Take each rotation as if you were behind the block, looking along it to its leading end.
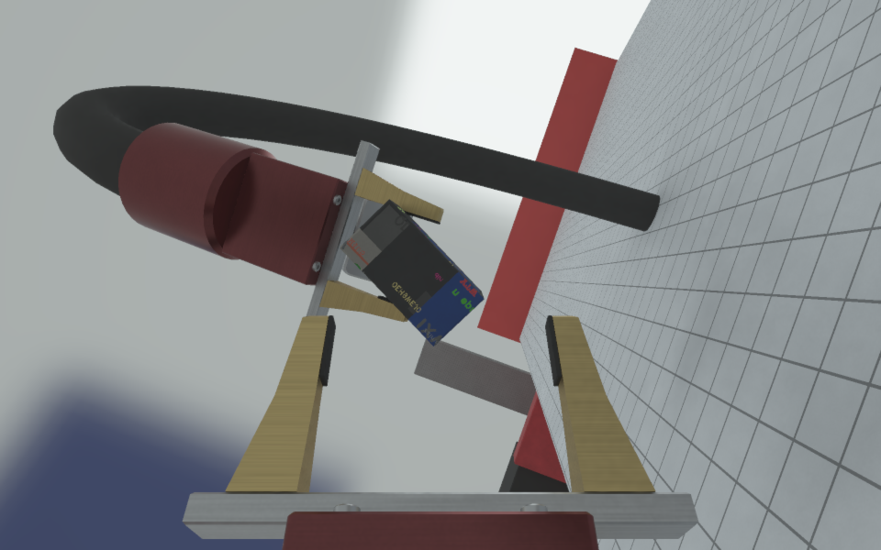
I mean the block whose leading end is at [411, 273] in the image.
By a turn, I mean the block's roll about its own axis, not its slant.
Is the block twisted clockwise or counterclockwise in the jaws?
counterclockwise
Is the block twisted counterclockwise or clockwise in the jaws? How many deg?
counterclockwise, 28.3°
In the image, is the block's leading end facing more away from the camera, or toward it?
toward
